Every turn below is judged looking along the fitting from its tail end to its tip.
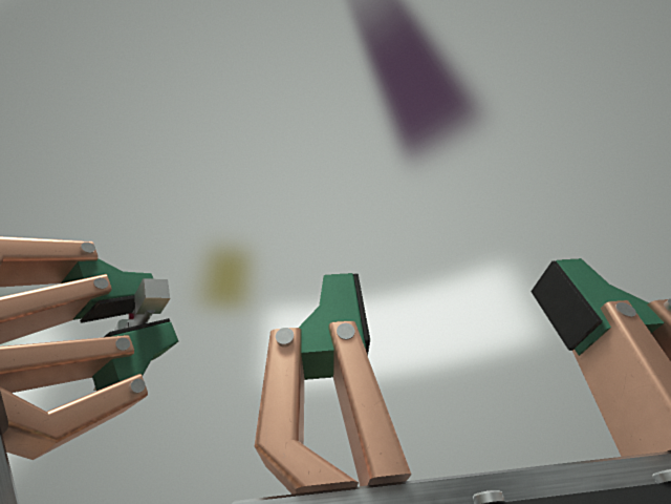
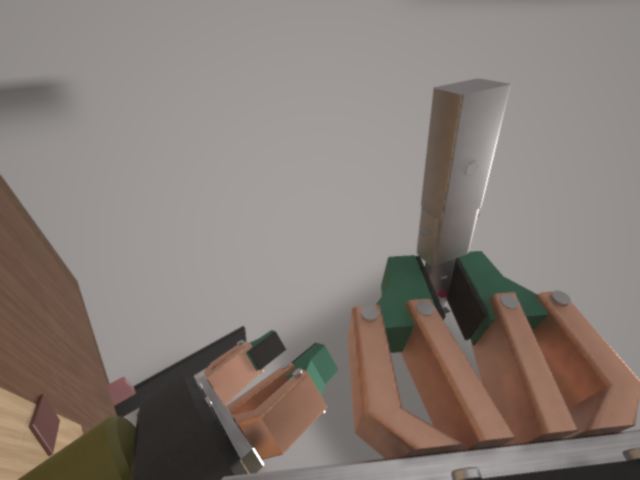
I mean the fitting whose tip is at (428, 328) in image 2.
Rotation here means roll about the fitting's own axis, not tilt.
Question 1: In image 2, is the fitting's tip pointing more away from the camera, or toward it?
away
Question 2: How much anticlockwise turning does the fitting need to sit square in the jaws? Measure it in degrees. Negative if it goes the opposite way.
-16
